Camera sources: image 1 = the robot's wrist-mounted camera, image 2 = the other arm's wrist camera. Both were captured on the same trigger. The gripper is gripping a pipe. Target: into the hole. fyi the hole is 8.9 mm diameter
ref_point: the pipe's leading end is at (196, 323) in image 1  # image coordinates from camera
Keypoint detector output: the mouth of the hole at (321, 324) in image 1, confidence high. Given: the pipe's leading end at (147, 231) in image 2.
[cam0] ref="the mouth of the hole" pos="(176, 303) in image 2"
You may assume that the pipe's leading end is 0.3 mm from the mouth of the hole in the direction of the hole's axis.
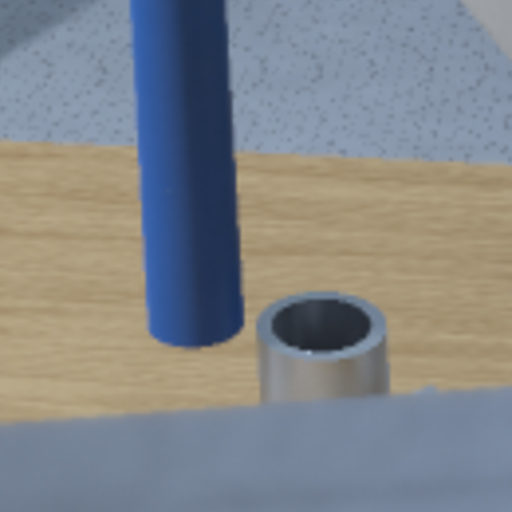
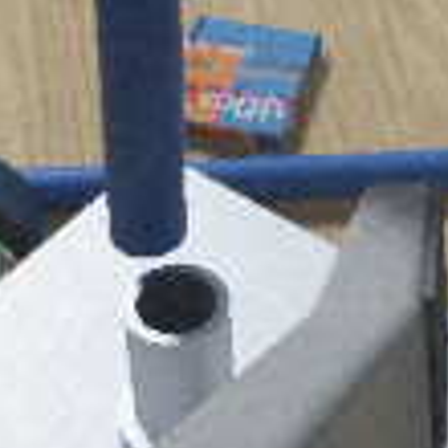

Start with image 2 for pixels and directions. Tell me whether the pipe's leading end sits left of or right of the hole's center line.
Left
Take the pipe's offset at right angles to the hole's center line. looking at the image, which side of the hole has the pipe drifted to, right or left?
left
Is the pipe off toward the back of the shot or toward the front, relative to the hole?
Toward the back
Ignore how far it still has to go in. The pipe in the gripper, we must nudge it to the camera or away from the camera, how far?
To the camera, 10.9 mm.
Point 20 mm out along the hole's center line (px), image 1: (308, 98)
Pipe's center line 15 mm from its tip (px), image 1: (186, 152)
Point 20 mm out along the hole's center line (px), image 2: (164, 174)
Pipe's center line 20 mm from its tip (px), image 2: (142, 99)
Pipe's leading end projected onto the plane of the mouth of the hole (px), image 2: (148, 232)
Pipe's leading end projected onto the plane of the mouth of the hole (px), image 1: (196, 327)
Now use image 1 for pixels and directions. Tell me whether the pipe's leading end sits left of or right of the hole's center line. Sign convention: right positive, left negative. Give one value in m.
-0.0111
